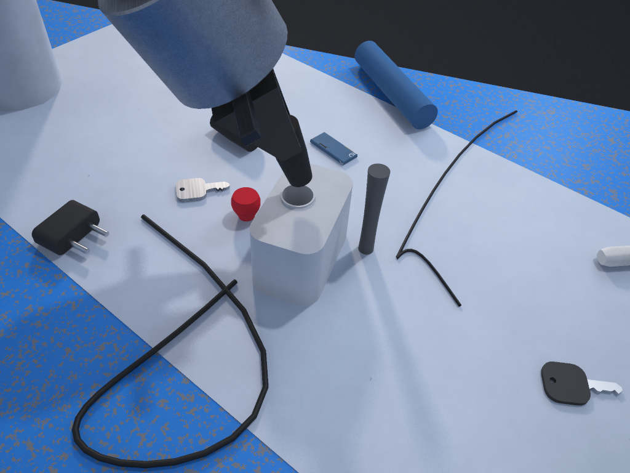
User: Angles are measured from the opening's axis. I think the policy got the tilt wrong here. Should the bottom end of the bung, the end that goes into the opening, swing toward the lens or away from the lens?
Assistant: toward

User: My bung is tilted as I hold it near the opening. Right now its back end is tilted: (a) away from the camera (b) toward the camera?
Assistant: b

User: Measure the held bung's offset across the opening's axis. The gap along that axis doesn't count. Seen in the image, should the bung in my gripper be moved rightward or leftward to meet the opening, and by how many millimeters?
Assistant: Leftward, 1.4 mm

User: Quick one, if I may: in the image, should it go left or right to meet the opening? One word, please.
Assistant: left

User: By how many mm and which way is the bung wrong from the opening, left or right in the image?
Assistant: 1.4 mm right

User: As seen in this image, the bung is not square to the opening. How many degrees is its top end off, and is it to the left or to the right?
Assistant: 16 degrees, to the left

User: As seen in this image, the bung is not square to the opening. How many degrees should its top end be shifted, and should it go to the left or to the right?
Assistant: 16 degrees, to the right
